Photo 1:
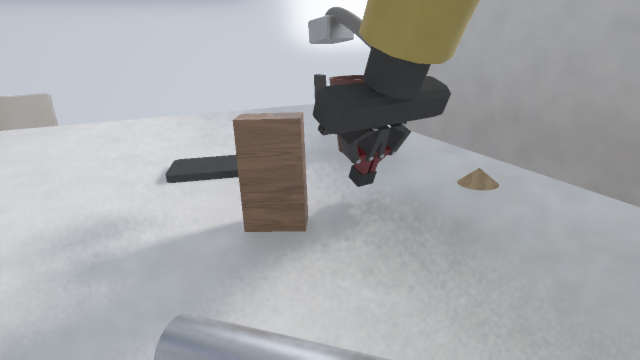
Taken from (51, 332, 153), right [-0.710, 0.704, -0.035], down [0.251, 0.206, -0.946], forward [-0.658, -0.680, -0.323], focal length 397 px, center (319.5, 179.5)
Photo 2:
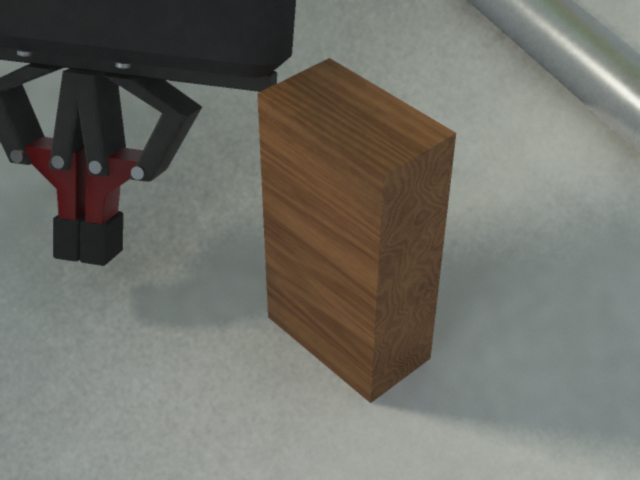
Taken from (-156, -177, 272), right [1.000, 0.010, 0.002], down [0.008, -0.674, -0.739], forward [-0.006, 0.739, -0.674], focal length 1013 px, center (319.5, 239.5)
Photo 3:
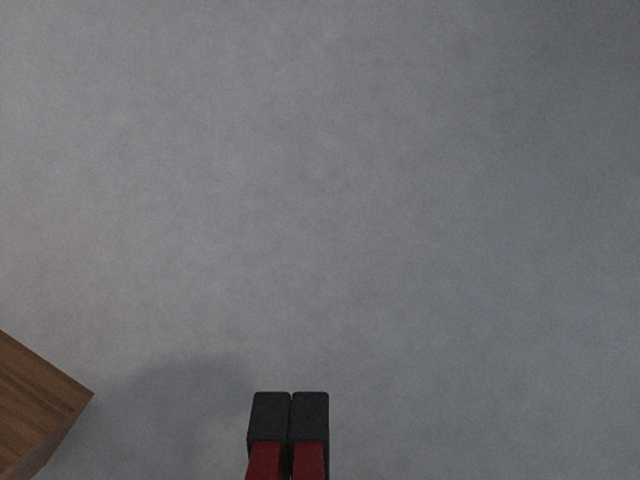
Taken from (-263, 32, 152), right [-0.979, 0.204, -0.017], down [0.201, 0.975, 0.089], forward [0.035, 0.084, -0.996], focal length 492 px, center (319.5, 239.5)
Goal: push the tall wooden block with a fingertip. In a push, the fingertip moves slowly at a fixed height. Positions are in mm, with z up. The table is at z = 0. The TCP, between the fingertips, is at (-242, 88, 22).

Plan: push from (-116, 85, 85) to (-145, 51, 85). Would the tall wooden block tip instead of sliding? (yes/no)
yes
